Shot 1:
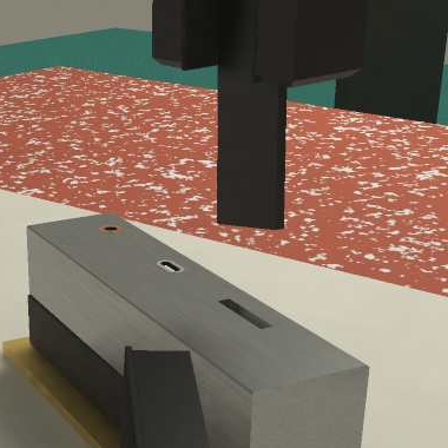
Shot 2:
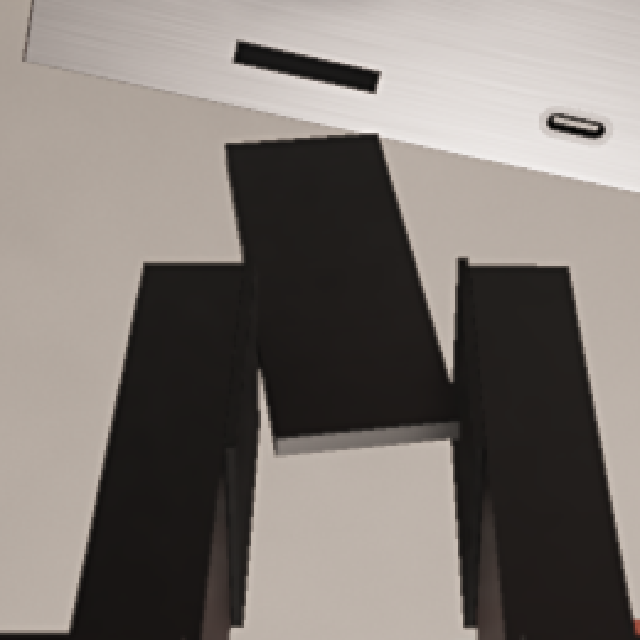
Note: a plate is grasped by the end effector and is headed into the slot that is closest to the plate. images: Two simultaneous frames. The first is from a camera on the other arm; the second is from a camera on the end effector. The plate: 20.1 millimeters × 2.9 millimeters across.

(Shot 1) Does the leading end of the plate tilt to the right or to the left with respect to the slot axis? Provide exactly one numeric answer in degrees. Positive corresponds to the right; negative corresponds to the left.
+2.1
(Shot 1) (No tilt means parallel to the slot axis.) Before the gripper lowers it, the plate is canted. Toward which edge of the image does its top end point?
Left
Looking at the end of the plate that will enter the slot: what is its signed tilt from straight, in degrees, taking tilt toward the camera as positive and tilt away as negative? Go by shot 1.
11.2°
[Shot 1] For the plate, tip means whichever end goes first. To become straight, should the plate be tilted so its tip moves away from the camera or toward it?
It should be tilted so its tip moves away from the camera.
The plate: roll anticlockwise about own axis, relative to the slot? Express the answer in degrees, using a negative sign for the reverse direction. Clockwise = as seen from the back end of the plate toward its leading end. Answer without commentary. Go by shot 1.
+12.9
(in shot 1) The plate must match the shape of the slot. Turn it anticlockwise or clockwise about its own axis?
Clockwise
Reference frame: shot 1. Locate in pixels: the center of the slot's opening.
[244, 313]
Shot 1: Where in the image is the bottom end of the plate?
[249, 226]
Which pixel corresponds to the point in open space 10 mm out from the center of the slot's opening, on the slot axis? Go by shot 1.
[246, 277]
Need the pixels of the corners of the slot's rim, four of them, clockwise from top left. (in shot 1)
[217, 301], [229, 298], [273, 326], [261, 329]
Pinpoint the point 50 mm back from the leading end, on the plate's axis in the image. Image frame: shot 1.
[252, 16]
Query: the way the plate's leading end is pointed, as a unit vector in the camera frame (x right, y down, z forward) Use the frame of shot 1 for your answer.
[0.03, 0.97, 0.24]
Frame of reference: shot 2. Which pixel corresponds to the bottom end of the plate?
[301, 146]
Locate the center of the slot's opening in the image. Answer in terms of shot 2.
[307, 67]
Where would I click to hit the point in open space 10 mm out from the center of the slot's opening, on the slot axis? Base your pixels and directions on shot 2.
[304, 99]
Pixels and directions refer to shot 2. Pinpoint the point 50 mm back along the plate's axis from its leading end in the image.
[361, 406]
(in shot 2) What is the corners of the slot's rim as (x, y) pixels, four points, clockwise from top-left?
[237, 39], [381, 71], [375, 94], [231, 63]
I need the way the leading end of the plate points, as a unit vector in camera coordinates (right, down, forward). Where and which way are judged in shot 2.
[-0.17, -0.62, 0.77]
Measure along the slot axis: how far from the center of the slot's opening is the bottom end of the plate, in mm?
23 mm
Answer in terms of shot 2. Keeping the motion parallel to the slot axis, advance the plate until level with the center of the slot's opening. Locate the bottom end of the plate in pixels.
[306, 68]
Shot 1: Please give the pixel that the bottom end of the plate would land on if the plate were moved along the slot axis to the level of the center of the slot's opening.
[245, 313]
